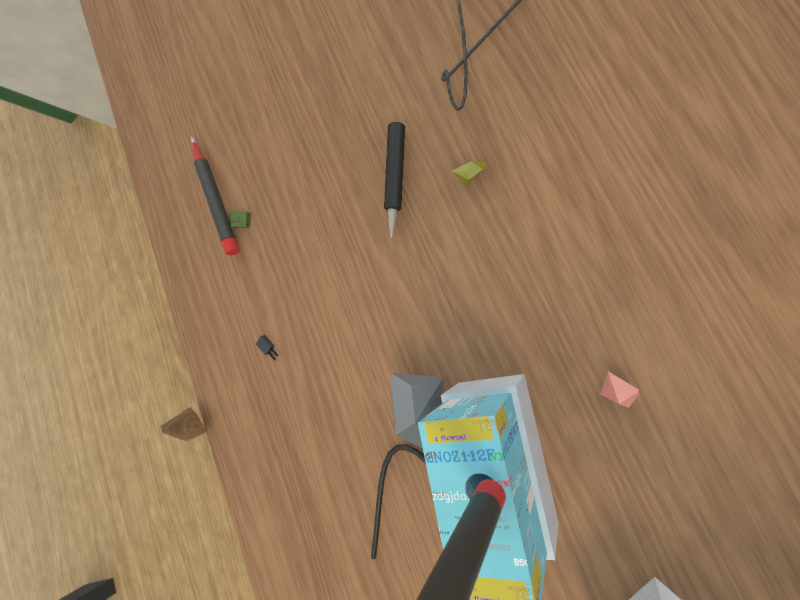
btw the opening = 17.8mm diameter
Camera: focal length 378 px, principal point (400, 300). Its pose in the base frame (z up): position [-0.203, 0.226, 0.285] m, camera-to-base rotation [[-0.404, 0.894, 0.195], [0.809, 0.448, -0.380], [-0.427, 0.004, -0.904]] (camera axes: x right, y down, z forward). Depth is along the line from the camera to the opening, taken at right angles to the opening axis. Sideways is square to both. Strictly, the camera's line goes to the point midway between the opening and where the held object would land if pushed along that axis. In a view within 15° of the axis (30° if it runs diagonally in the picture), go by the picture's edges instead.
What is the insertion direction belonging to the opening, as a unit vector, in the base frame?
[0.00, 0.00, -1.00]
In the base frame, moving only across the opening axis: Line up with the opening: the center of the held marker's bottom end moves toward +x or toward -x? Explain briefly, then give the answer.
Move to the right ≈ -4.2 mm, along [-0.06, 1.00, 0.00]
Move further from the camera ≈ 2.0 mm, along [1.00, 0.06, 0.00]
x: -4.2 × -0.06 + 2.0 × 1.0 = 2.3 mm
Answer: +x
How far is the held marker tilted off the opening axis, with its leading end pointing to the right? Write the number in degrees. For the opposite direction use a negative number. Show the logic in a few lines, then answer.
Leading end at (491, 492)
50 mm back along its center line: (464, 553)
If it were straight, that would be at (464, 553)
The difference has a component of 0.0 px to the right
At about 2.92 px/mm, that's 0.0 / 2.92 = 0.0 mm
Its rear end leans asin(0.0 / 50) = 0° that way
Answer: 0
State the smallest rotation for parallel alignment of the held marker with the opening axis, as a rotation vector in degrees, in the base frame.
[0, 0, 0]
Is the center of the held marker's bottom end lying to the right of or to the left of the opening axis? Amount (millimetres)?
Right, 4.2 mm
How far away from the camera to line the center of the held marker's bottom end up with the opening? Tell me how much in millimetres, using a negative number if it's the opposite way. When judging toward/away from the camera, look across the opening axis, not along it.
2.0
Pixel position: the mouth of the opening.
(482, 491)
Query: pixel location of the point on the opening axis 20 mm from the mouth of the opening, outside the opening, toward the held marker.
(472, 511)
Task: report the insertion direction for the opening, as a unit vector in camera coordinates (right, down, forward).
[0.43, 0.00, 0.90]
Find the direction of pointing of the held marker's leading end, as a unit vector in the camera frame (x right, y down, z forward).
[0.43, 0.00, 0.90]
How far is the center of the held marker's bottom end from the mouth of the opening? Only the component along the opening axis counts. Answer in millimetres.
0.1 mm
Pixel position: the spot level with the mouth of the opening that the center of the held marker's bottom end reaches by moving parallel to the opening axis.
(491, 492)
